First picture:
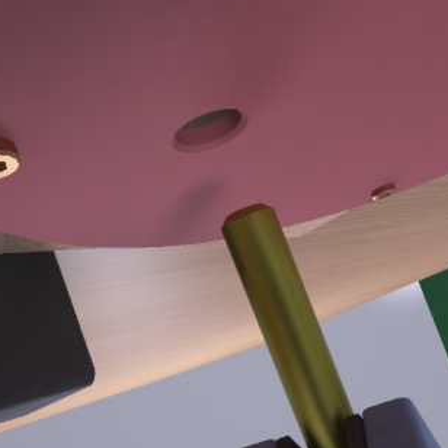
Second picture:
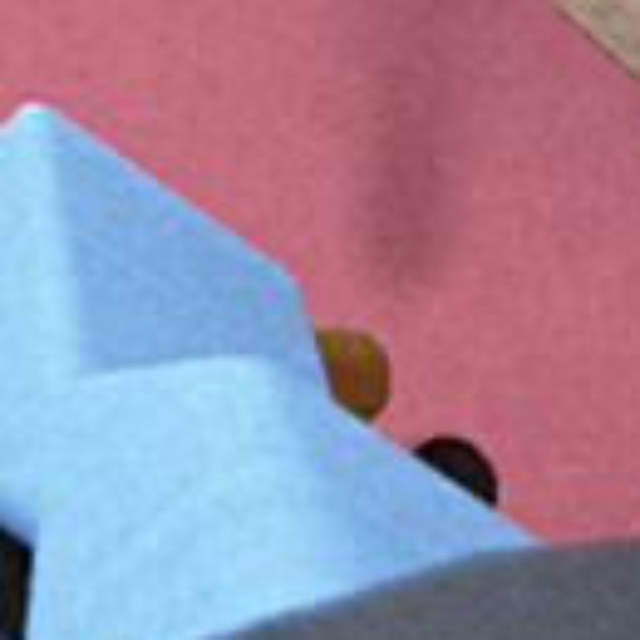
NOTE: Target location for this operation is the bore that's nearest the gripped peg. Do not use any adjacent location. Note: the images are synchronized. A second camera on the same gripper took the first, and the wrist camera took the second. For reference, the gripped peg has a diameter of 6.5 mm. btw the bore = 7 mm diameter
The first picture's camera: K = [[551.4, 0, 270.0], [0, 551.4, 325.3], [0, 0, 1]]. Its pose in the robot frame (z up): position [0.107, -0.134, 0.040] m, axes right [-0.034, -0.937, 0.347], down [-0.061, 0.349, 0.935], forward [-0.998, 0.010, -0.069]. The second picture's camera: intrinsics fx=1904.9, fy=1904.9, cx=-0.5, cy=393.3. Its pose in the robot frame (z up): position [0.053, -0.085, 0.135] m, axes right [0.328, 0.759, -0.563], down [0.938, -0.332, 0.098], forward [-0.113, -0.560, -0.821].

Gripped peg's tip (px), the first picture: [244, 211]
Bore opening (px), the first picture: [210, 132]
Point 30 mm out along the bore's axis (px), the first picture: [317, 418]
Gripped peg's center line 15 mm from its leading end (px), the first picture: [292, 333]
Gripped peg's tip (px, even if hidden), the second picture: [353, 380]
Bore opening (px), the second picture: [443, 488]
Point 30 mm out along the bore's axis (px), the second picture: [233, 567]
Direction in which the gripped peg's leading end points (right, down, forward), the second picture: [0.61, 0.01, 0.79]
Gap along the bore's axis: 6.2 mm
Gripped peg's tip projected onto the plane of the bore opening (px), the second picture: [391, 371]
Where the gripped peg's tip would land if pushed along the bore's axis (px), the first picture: [225, 160]
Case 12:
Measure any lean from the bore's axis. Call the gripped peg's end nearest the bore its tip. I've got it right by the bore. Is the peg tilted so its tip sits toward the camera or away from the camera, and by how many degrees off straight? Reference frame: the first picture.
Tip toward the camera, 7°
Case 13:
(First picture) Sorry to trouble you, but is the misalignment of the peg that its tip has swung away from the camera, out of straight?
No
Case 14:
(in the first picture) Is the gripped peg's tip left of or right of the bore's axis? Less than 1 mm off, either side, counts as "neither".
neither
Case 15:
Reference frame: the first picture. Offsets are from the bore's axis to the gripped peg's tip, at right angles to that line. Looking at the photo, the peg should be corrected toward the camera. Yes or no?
Yes
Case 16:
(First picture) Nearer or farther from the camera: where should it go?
nearer
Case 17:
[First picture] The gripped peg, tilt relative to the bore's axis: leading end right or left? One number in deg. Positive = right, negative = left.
-1
